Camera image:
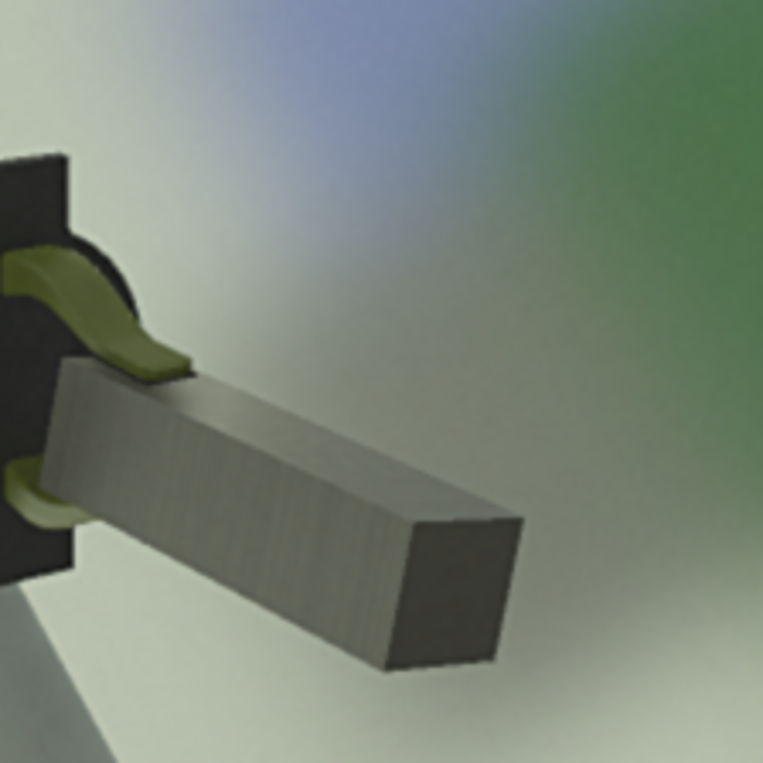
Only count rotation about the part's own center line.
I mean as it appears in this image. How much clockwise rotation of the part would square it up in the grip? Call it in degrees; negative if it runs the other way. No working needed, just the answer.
-11.9

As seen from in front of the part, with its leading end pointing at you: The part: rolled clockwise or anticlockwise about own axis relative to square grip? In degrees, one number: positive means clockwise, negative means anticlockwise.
11.9
